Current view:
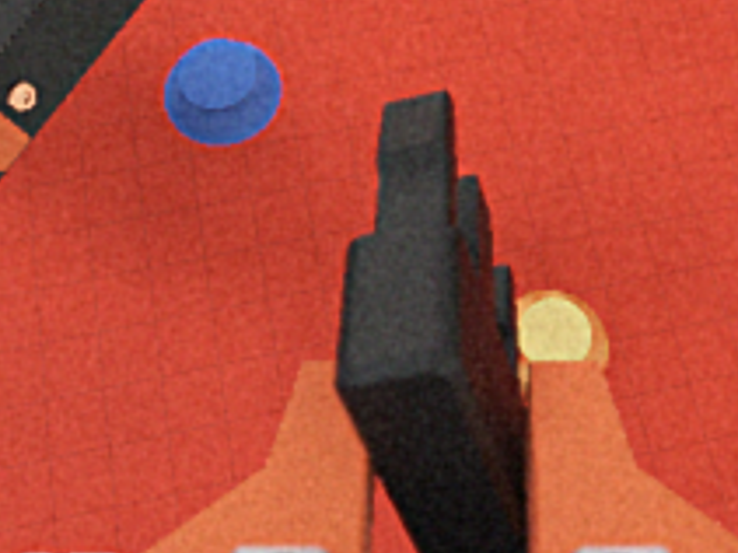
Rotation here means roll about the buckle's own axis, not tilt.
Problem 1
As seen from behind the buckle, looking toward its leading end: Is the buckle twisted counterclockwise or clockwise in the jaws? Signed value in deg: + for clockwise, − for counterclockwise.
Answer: -16

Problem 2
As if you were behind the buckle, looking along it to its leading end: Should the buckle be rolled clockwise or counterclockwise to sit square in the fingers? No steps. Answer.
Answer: Clockwise
